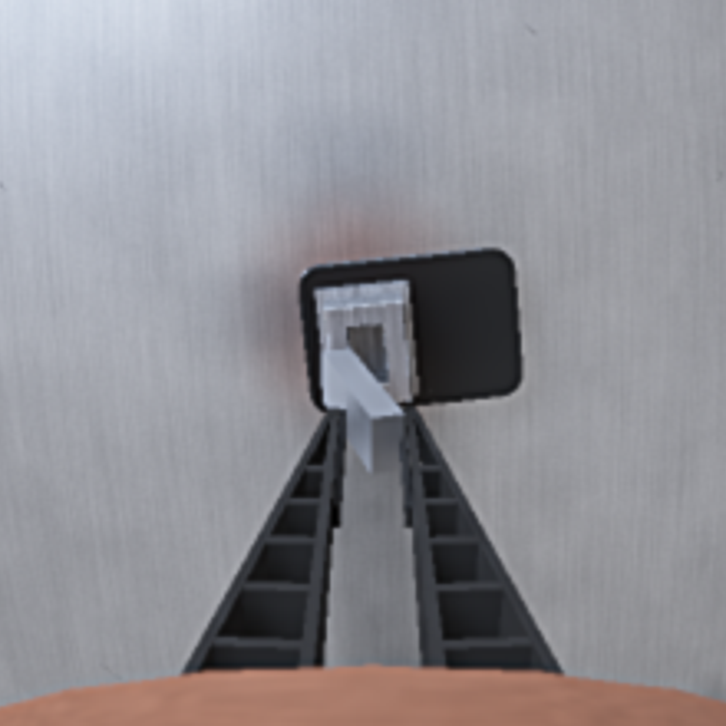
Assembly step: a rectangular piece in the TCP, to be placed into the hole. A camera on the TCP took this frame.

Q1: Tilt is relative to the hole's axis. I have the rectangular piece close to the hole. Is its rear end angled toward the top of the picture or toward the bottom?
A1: Bottom
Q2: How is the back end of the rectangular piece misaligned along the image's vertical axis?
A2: Tilted down
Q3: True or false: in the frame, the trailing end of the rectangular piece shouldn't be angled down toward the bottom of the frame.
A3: True
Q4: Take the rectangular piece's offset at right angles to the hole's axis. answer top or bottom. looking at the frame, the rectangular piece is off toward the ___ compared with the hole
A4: bottom
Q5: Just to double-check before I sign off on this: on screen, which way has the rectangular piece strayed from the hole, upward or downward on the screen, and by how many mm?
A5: Downward, 3 mm
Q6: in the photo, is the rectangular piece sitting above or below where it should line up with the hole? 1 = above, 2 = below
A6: 2
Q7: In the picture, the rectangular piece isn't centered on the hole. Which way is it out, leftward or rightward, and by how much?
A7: Leftward, 7 mm
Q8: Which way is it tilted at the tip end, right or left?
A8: left
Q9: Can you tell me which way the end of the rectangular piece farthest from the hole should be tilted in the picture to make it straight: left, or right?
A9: Left
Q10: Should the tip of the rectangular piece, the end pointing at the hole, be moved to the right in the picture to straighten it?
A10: Yes
